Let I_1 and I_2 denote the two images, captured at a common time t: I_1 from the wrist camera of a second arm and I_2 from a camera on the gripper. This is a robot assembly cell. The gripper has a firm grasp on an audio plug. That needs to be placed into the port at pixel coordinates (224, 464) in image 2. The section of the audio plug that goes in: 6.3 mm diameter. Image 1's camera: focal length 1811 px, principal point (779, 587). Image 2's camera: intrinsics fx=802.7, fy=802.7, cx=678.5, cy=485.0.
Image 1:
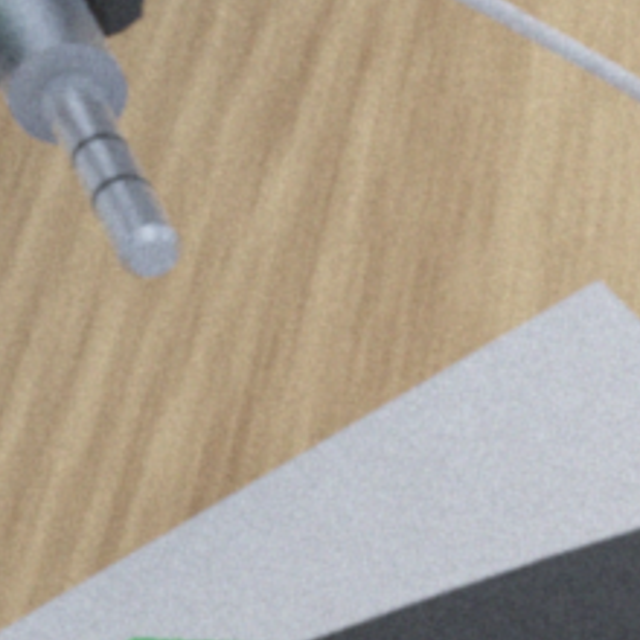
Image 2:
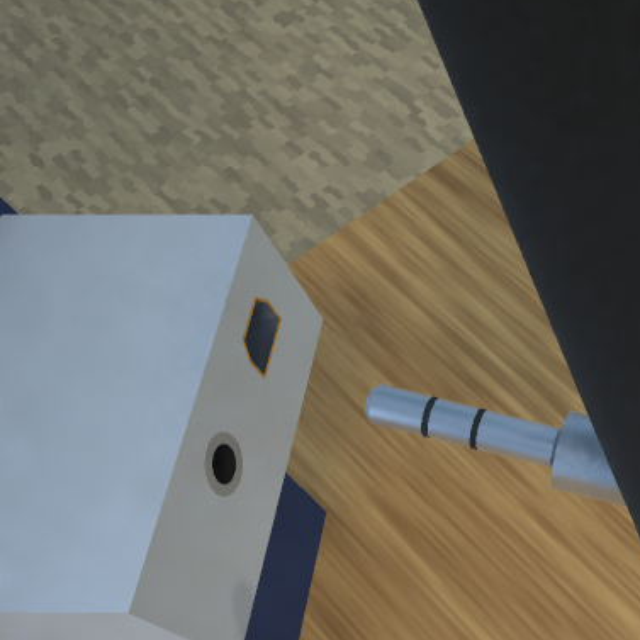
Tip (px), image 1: (153, 258)
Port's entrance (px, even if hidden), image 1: (371, 490)
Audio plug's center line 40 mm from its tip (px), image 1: (43, 47)
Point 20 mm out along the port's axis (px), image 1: (262, 364)
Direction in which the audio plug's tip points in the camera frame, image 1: [0.49, 0.68, -0.54]
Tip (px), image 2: (371, 402)
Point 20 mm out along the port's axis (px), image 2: (344, 464)
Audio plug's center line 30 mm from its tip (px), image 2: (561, 449)
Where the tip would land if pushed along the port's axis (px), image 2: (190, 401)
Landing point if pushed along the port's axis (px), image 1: (312, 442)
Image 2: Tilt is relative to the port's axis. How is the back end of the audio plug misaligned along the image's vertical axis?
Tilted down
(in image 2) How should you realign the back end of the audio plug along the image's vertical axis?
Tilt it up
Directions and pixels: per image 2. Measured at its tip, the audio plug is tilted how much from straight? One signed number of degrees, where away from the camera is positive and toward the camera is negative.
-2°
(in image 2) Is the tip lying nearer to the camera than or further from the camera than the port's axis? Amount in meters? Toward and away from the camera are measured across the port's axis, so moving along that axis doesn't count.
Nearer, 0.008 m
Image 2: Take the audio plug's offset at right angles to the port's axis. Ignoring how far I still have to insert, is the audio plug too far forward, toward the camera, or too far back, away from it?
It's too far forward.
